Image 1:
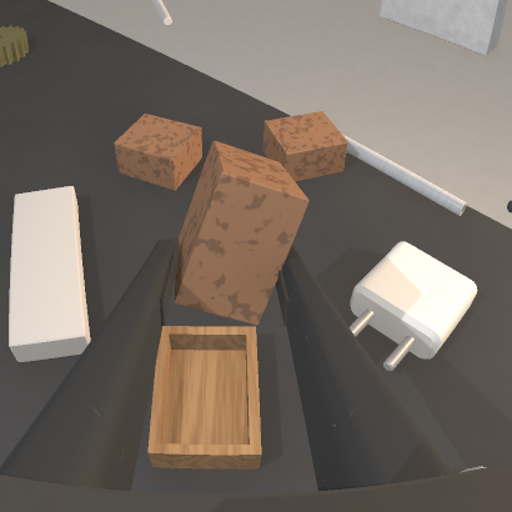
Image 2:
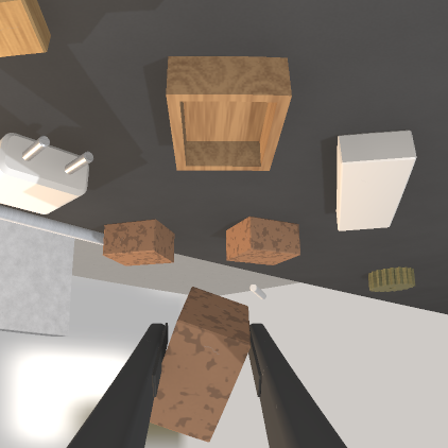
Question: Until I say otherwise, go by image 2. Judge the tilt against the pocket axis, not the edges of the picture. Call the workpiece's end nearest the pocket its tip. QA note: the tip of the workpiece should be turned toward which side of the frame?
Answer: Left
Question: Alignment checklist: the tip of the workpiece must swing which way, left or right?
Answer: left
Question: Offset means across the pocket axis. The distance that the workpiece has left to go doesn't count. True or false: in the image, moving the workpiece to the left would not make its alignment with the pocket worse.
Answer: False
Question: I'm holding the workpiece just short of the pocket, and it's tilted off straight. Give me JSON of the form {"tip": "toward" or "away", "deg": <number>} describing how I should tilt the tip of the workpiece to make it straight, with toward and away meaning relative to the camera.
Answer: {"tip": "away", "deg": 25}
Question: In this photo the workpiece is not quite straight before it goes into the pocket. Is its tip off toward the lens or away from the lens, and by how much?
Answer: Toward the lens, 25°
